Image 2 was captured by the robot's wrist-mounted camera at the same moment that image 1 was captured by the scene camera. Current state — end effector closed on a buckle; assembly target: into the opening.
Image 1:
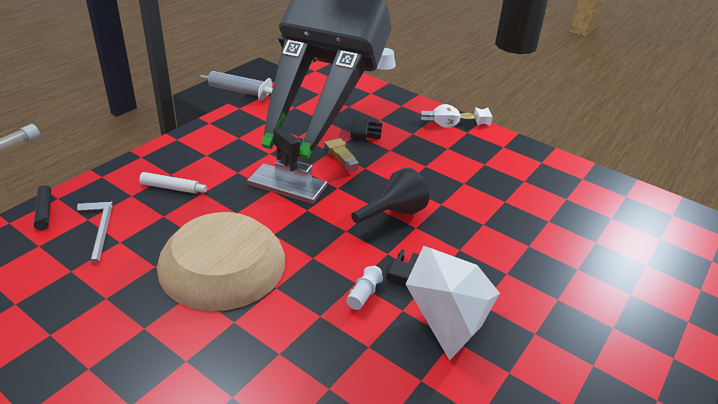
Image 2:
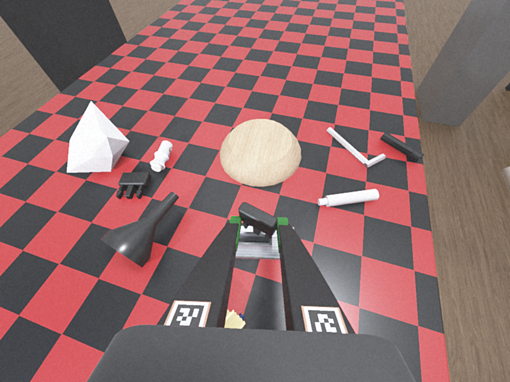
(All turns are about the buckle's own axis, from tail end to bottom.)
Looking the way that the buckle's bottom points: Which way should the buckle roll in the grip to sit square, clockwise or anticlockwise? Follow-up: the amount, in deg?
anticlockwise, 29°

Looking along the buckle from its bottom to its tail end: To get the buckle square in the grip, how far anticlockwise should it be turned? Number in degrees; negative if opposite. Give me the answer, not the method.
-29

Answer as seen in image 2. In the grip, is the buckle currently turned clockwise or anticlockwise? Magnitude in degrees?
clockwise, 29°
